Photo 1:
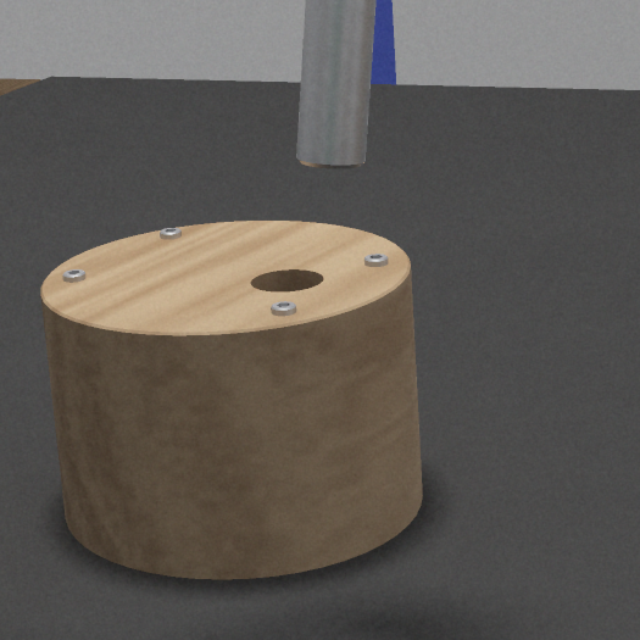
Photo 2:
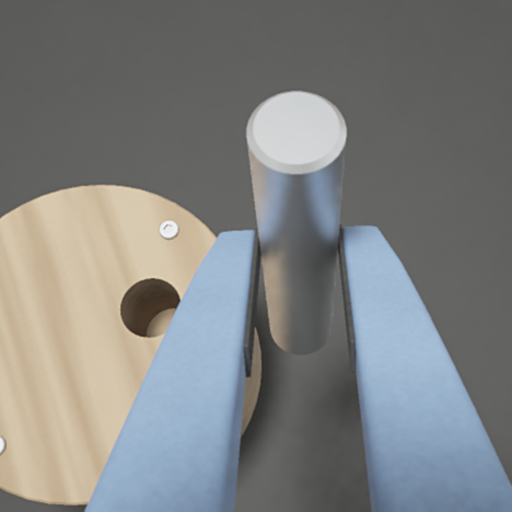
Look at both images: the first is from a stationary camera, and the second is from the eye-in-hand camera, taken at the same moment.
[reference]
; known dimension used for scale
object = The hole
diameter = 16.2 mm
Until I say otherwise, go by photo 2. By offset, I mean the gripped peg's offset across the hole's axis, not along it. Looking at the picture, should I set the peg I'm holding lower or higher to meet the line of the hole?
higher
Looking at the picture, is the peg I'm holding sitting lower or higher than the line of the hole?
lower
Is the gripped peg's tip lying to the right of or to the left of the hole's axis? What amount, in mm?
Right, 40.5 mm
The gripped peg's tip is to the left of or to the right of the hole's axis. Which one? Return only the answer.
Right
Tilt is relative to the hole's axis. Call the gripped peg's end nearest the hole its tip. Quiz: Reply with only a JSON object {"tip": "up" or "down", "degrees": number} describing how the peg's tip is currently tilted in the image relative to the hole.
{"tip": "down", "degrees": 8}
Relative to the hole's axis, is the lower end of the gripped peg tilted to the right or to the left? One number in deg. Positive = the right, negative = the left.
0
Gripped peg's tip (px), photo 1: (330, 163)
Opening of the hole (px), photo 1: (287, 280)
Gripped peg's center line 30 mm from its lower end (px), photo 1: (340, 9)
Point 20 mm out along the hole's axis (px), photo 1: (280, 194)
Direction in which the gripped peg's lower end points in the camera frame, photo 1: [-0.03, 0.97, 0.22]
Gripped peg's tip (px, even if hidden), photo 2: (301, 326)
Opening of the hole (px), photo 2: (150, 307)
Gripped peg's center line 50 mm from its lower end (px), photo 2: (298, 217)
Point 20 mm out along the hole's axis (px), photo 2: (134, 287)
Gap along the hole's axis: 36.5 mm
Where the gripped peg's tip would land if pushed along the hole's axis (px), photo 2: (303, 356)
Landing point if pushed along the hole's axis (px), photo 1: (341, 339)
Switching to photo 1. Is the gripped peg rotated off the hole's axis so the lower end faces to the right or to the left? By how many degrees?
Left, 7°
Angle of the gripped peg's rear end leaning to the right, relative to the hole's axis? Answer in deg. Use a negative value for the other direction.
+7
